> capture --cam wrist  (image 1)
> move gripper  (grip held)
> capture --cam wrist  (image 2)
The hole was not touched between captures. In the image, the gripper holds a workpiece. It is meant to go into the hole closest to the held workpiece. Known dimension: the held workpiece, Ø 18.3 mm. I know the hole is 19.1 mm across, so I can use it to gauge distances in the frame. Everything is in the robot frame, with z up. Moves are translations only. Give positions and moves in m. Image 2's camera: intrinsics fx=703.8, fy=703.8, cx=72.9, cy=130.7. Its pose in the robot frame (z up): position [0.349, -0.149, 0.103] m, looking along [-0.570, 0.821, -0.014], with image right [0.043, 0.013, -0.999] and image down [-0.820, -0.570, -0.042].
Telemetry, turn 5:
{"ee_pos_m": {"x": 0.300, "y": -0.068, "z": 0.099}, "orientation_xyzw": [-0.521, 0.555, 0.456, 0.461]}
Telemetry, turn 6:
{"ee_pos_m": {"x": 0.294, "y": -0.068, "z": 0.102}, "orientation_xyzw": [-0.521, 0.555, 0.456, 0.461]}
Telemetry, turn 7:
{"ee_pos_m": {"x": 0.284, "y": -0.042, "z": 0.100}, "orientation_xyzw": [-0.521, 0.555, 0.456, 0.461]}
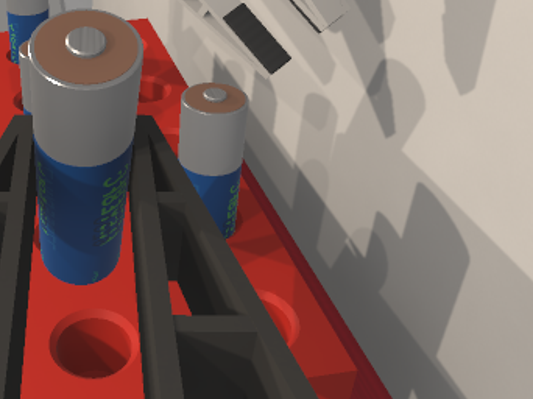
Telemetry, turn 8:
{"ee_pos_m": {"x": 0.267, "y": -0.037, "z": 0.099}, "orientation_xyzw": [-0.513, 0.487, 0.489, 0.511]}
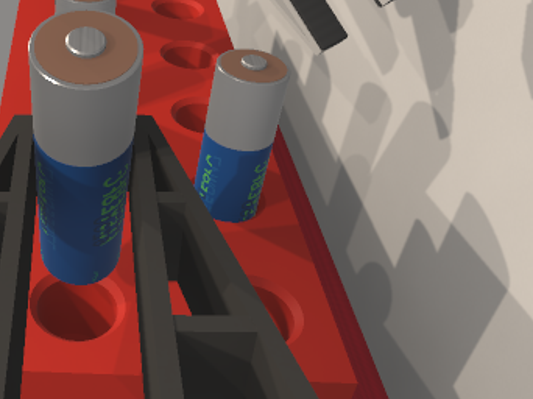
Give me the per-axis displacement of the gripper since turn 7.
{"x": -0.017, "y": 0.005, "z": -0.001}
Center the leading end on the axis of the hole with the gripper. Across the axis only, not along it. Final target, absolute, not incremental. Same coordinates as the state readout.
{"x": 0.267, "y": -0.042, "z": 0.099}
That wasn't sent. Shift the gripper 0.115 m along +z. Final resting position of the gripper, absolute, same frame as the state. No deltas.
{"x": 0.267, "y": -0.037, "z": 0.214}
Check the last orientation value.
[-0.513, 0.487, 0.489, 0.511]
